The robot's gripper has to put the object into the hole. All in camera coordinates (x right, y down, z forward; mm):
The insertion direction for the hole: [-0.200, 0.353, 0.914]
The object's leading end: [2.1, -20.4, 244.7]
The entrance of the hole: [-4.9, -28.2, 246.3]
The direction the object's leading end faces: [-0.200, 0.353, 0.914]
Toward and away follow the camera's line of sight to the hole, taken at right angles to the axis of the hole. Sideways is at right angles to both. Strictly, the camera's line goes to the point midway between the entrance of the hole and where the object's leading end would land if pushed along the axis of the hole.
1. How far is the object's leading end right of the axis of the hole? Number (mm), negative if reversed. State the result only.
+9.5

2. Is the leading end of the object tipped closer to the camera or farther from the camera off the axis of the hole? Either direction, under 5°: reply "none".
none

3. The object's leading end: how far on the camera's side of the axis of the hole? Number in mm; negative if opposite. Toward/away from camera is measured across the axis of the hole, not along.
+4.8
